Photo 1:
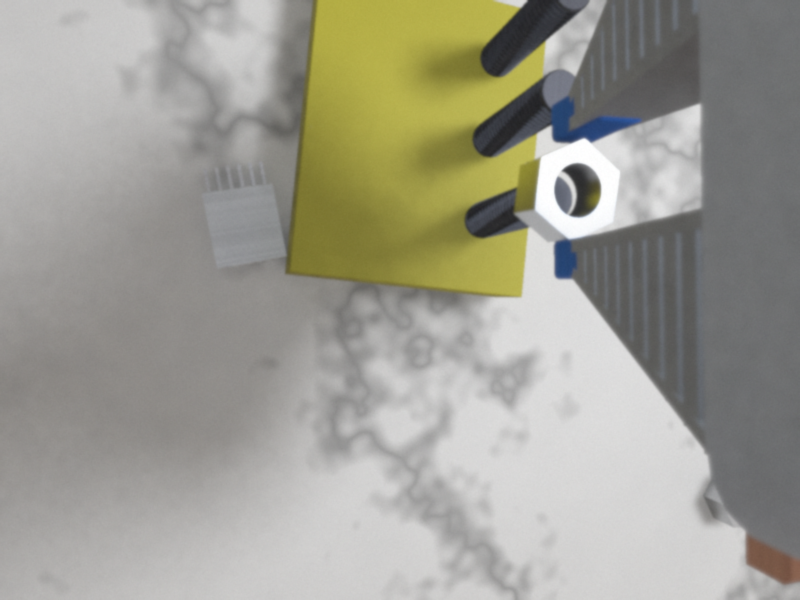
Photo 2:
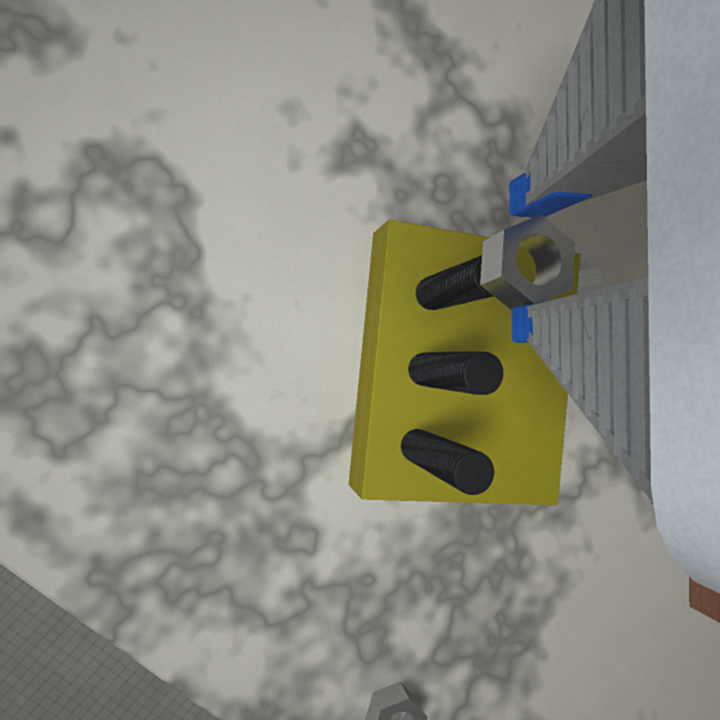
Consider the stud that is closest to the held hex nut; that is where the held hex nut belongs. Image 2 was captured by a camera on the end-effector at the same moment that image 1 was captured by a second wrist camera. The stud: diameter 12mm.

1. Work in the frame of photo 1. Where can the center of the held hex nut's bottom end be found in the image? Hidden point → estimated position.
(552, 195)

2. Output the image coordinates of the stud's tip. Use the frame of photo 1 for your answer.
(552, 197)

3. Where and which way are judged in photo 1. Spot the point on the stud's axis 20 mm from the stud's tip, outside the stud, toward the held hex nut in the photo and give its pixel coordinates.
(604, 181)

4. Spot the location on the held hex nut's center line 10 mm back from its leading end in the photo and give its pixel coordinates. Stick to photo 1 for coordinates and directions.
(577, 190)

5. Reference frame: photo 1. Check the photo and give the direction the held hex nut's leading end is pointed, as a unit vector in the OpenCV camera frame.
[-0.25, -0.07, 0.97]

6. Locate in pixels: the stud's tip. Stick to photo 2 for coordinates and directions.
(494, 273)

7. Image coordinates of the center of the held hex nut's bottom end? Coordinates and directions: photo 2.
(515, 269)

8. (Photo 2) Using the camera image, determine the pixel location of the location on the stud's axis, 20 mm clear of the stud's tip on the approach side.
(539, 259)

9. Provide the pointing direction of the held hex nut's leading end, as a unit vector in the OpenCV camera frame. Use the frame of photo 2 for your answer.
[-0.25, 0.06, 0.97]

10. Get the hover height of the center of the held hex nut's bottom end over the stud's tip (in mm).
5 mm

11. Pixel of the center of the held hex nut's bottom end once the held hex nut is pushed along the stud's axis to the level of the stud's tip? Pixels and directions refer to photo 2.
(504, 272)

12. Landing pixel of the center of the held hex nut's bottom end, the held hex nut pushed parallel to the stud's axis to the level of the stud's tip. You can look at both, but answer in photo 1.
(541, 199)

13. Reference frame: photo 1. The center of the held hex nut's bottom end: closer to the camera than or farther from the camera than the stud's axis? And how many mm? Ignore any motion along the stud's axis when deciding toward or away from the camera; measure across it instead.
closer, 3 mm

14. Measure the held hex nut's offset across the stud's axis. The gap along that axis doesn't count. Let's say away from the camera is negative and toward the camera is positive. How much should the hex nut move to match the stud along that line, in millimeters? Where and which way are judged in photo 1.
-3 mm

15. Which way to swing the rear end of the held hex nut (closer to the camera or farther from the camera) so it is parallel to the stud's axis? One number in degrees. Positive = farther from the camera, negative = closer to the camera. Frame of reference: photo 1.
1

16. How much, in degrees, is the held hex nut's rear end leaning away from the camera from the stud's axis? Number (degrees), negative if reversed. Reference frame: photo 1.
-1

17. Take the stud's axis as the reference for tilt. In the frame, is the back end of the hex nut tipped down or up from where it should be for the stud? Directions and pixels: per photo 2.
up
